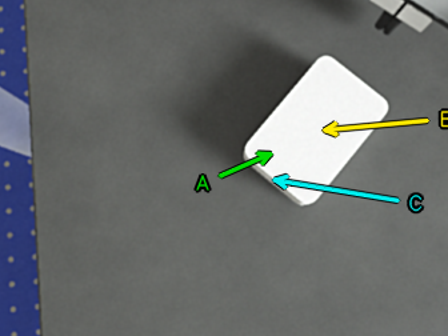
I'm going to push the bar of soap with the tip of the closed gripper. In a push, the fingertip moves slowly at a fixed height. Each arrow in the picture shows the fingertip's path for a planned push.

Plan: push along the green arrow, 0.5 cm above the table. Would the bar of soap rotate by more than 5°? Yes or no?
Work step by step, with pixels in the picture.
The push goes from (220, 175) to (270, 154).
In the picture, it goes mostly right.
The center of mass is at (313, 131).
The push's line passes through the center of mass.
Pushing right, through the center of mass, slides it with almost no turn.
Answer: No
